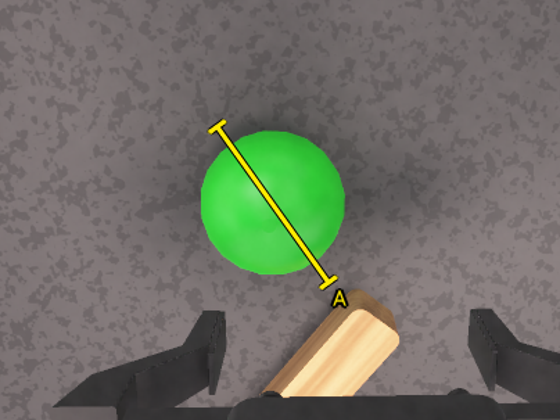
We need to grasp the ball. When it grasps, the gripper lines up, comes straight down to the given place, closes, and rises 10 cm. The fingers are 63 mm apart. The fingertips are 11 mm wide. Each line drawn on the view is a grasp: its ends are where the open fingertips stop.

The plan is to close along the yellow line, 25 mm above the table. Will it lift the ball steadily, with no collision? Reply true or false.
true
